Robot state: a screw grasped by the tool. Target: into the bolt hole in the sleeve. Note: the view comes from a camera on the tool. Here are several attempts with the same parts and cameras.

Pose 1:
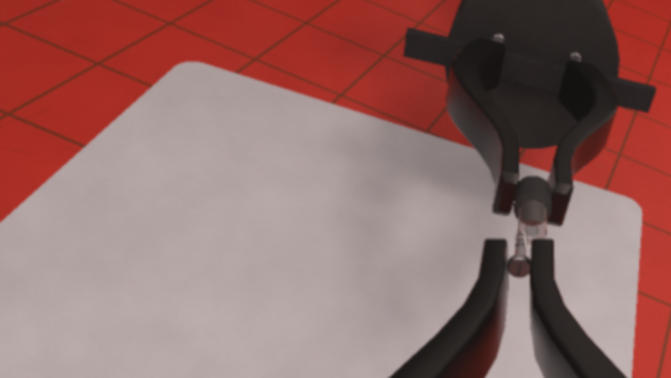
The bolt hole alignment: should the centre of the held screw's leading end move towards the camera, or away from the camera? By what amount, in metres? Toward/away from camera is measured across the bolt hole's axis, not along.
away, 0.0043 m
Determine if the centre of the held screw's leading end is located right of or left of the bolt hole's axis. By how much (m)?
left, 0.0027 m

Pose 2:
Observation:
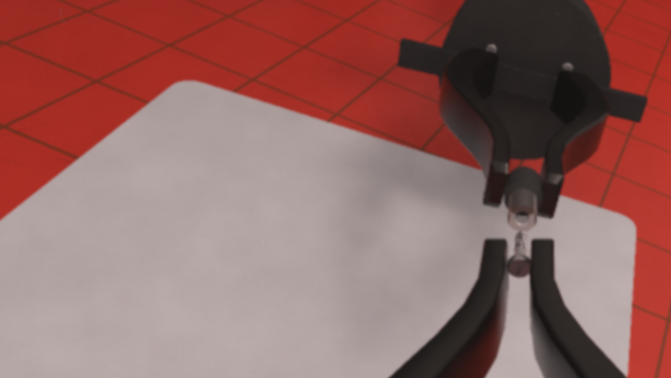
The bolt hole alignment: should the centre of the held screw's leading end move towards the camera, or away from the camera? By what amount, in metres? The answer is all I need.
towards, 0.0001 m
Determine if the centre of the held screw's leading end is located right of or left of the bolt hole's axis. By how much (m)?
left, 0.0001 m

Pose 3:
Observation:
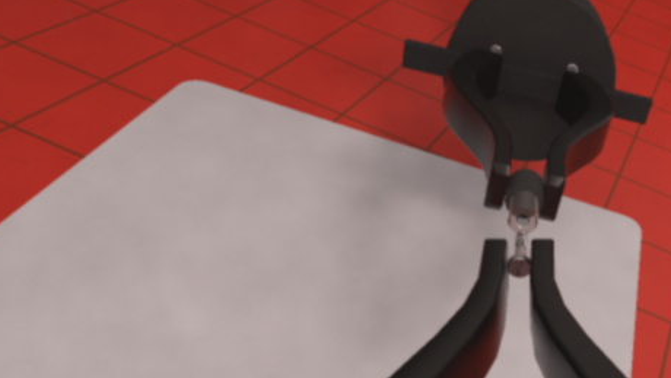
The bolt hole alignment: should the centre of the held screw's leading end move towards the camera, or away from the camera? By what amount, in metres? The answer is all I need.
0.0000 m
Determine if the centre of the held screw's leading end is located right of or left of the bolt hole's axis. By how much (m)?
0.0000 m

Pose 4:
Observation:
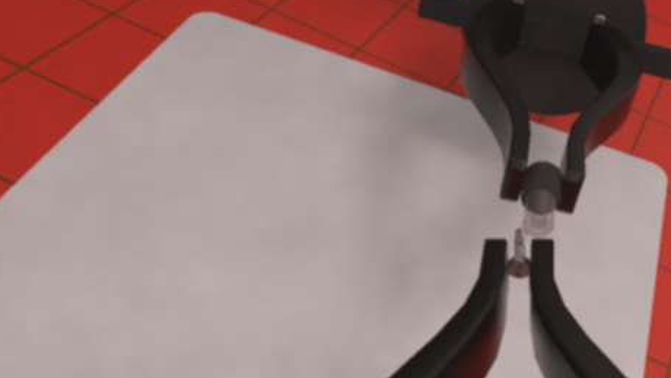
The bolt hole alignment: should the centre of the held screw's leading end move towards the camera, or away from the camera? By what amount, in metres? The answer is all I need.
towards, 0.0006 m
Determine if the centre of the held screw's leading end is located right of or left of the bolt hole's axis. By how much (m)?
left, 0.0043 m
